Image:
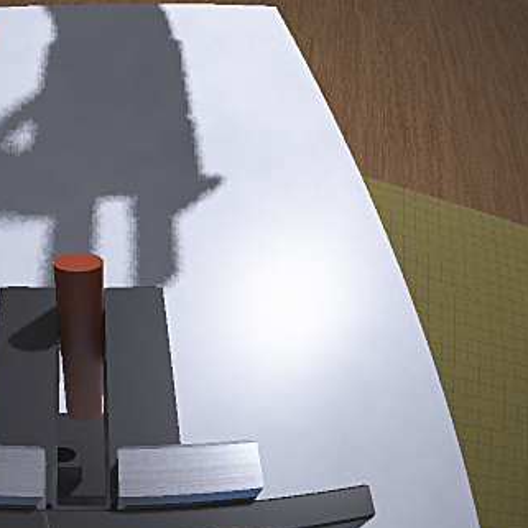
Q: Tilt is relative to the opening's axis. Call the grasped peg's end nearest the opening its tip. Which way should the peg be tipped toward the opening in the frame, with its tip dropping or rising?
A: rising
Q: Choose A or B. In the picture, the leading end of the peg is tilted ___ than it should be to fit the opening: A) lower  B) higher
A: A
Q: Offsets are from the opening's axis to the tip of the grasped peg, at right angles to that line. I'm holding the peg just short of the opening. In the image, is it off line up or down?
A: down
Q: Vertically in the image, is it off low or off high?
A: Low
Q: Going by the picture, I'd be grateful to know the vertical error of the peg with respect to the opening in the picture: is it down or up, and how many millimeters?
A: Down, 7 mm
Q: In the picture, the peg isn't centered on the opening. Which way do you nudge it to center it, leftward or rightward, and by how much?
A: Leftward, 8 mm
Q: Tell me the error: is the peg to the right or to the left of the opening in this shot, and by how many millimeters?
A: To the right, 8 millimeters
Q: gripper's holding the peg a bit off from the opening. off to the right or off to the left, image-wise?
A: to the right
